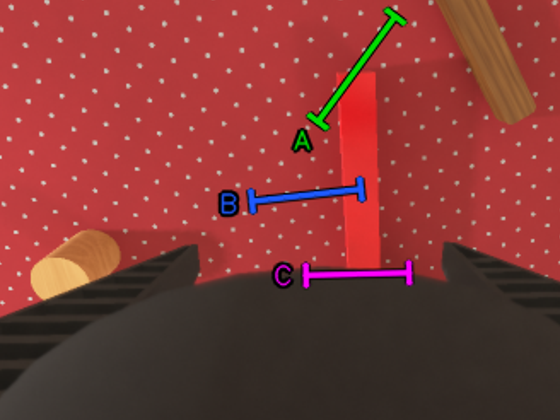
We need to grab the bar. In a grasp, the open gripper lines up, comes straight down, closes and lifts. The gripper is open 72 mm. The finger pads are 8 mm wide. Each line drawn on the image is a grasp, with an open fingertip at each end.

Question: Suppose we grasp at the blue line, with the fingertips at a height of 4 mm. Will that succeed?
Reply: No.
